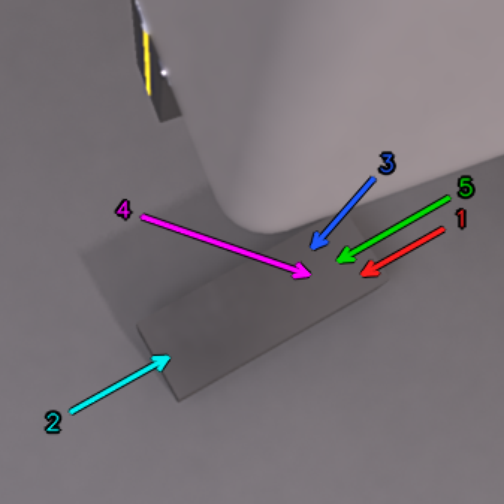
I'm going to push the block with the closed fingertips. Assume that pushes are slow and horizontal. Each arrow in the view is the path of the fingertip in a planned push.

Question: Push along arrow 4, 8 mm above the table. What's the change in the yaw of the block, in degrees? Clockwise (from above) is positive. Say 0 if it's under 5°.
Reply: 22
